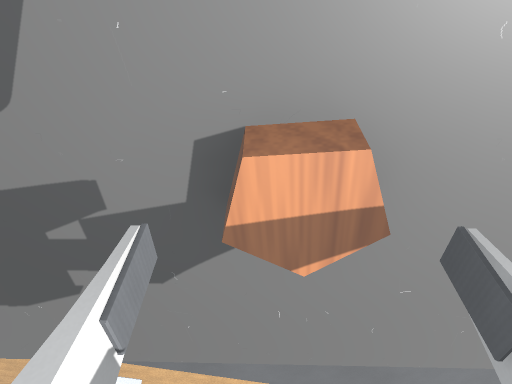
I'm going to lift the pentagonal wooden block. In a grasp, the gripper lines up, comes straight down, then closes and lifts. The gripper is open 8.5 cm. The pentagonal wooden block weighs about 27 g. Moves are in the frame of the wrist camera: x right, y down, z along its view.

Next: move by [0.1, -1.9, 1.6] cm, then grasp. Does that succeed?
Yes

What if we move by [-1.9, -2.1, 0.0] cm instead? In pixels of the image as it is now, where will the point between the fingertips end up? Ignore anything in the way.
[234, 169]

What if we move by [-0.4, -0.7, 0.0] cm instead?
[287, 217]

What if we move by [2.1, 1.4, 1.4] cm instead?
[356, 277]

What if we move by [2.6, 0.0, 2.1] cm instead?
[363, 232]

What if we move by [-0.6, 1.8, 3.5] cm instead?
[273, 273]
